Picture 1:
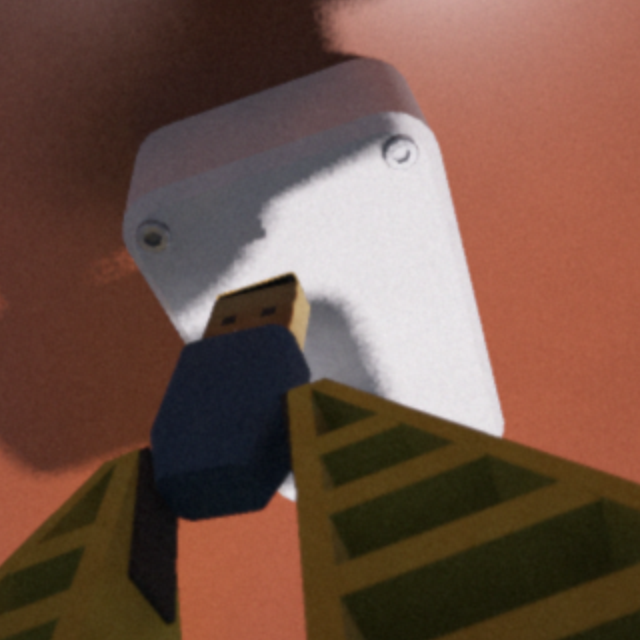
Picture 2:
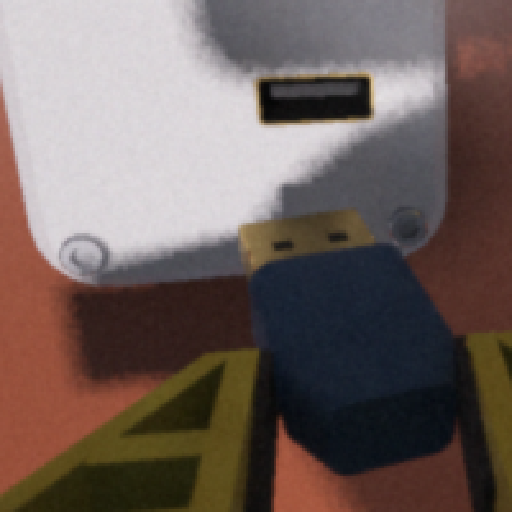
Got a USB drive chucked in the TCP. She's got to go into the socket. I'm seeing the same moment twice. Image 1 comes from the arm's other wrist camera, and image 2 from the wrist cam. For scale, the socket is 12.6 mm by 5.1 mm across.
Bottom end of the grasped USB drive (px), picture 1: [262, 304]
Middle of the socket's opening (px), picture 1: [260, 296]
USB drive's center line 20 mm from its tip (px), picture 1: [234, 409]
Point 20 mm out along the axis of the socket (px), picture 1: [266, 386]
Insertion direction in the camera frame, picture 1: [-0.12, -0.64, 0.76]
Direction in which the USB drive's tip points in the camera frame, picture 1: [0.06, -0.60, 0.80]
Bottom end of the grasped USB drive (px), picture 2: [298, 234]
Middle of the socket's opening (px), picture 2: [315, 99]
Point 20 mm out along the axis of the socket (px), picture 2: [331, 152]
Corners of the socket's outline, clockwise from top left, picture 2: [256, 79], [370, 74], [372, 118], [260, 124]
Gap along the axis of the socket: 15.4 mm
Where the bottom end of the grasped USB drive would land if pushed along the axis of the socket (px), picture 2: [291, 184]
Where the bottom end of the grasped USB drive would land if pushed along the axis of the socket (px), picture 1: [258, 239]
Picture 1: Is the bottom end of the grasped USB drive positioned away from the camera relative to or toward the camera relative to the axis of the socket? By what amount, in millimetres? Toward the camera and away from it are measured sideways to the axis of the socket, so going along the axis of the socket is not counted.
Toward, 10.6 mm
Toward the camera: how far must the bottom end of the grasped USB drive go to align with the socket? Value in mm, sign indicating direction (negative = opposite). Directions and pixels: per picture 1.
-10.6
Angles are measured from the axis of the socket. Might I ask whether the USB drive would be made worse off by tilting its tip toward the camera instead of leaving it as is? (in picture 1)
No
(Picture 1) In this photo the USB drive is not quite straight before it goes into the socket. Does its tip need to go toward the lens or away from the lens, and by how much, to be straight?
Toward the lens, 3.3°
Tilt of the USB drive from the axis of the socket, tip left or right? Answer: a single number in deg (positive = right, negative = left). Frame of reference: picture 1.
10.5
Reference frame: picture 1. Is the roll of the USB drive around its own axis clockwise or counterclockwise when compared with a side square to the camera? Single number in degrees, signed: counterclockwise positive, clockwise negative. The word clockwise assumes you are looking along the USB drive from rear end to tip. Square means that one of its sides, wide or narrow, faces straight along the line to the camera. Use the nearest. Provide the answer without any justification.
32.9
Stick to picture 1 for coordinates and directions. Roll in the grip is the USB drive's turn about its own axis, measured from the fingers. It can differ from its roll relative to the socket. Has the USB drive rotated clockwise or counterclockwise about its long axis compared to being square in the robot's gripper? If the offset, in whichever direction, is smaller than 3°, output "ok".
ok
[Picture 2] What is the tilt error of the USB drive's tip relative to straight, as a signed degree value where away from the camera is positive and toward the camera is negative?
-7.7°
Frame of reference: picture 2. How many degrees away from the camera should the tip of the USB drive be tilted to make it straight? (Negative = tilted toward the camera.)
7.7°
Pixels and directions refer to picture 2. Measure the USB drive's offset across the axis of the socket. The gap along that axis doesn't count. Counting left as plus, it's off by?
4.8 mm
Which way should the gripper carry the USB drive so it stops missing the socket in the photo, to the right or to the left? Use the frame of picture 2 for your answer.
It should carry it to the right.
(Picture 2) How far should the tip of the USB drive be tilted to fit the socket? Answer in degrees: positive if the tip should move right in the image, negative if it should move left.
+8.0°
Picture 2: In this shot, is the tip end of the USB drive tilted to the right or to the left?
It's tilted to the left.
